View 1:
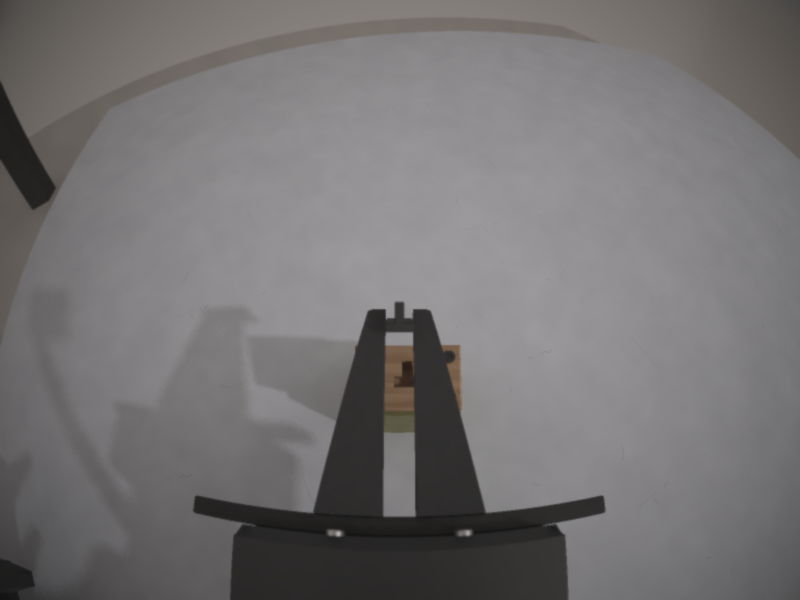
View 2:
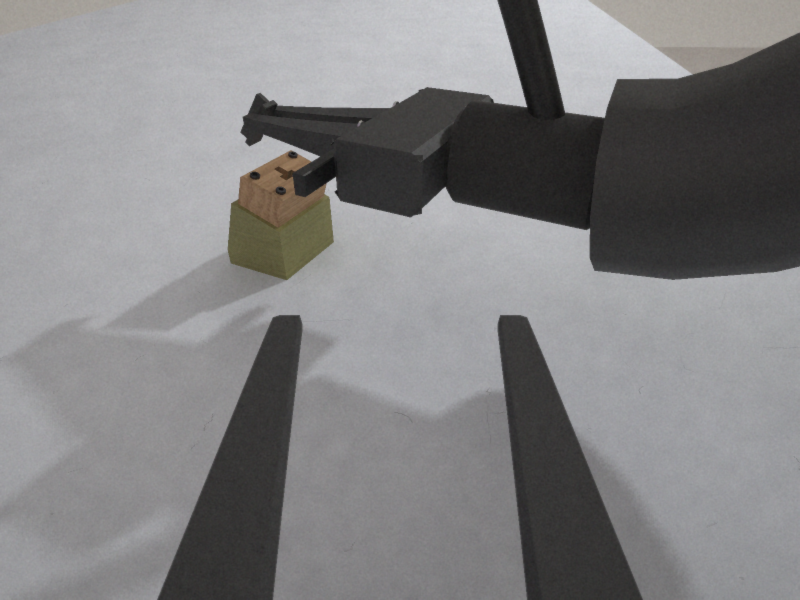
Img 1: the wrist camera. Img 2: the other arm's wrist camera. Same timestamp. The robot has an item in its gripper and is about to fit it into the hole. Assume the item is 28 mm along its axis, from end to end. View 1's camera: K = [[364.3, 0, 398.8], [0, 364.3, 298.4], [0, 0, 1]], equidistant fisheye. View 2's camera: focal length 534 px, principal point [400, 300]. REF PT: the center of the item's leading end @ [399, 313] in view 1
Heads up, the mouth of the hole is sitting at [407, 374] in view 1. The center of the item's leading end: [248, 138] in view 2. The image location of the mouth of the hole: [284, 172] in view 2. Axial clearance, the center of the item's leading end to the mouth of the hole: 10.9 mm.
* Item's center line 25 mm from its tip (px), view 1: [399, 317]
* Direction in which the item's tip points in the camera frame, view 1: [0.00, -0.01, 1.00]
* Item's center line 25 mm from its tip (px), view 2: [263, 104]
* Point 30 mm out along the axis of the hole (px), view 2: [291, 124]
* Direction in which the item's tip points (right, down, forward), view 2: [-0.51, 0.50, 0.70]
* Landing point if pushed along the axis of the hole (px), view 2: [246, 154]
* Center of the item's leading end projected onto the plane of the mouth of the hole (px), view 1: [399, 319]
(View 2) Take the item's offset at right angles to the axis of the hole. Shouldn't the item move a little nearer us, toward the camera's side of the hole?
Yes
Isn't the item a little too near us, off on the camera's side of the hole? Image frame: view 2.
No
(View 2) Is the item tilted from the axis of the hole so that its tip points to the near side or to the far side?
Far side
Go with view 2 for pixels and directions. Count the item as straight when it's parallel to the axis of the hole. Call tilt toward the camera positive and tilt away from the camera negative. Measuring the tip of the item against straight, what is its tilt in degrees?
-10°
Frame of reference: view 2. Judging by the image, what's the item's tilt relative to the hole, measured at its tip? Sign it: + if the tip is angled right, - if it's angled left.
-14°
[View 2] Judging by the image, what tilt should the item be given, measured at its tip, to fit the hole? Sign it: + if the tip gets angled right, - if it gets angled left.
14°
